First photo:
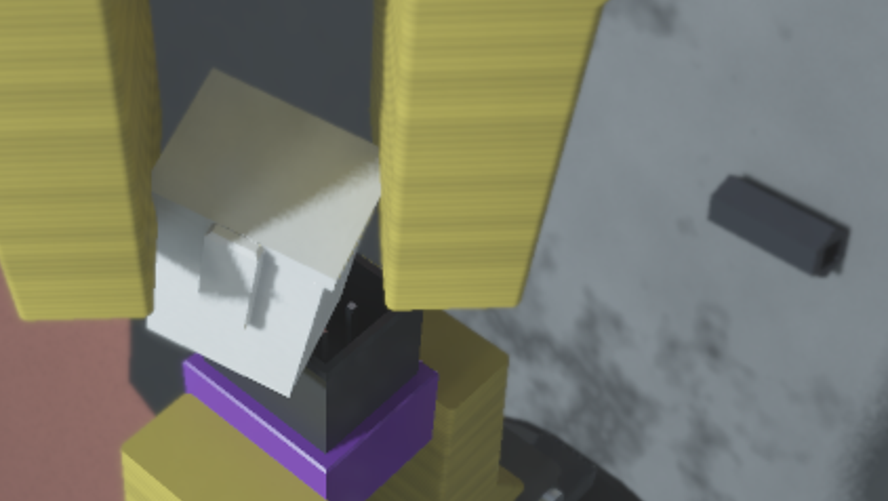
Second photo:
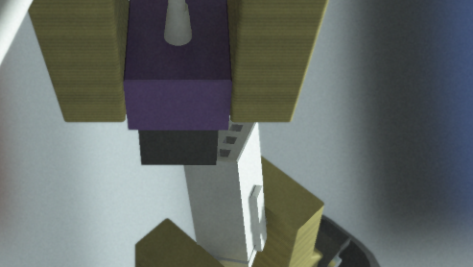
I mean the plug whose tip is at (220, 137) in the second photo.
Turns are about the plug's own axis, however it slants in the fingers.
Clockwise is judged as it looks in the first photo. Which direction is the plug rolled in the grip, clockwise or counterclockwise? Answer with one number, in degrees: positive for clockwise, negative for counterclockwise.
27

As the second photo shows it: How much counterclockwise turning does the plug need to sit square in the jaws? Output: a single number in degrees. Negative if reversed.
-27

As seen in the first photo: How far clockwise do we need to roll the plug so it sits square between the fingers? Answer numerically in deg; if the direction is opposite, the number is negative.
-27

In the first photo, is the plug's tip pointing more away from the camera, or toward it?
away

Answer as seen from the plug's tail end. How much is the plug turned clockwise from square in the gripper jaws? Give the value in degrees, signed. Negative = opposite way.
27

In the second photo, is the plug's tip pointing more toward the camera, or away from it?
toward
